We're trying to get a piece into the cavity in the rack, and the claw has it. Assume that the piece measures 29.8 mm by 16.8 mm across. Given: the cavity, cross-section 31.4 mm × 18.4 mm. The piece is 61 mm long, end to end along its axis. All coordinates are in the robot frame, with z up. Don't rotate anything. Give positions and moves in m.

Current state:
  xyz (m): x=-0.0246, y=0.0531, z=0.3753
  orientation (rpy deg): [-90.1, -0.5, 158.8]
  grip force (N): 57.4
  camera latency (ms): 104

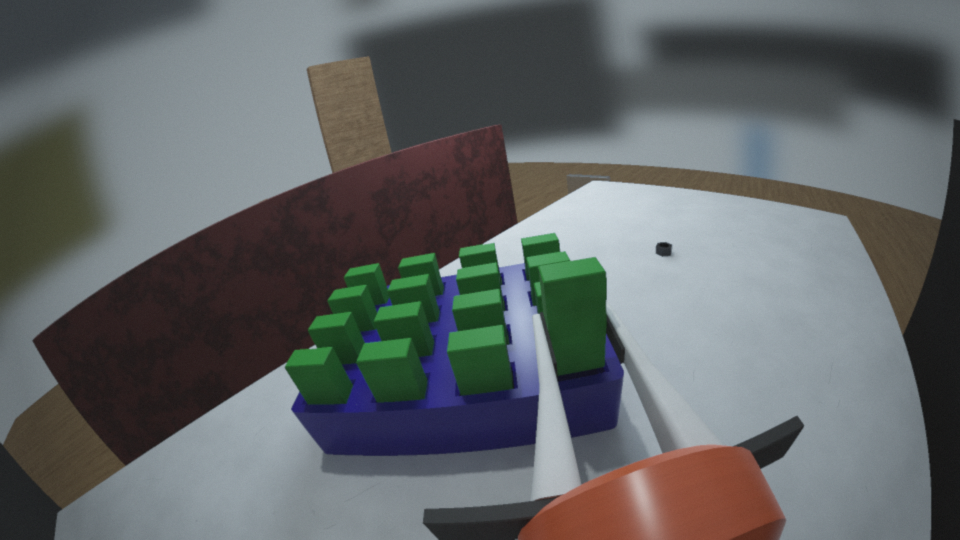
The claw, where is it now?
x=-0.0246, y=0.0531, z=0.3753
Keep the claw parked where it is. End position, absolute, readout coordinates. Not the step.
x=-0.0246, y=0.0531, z=0.3753
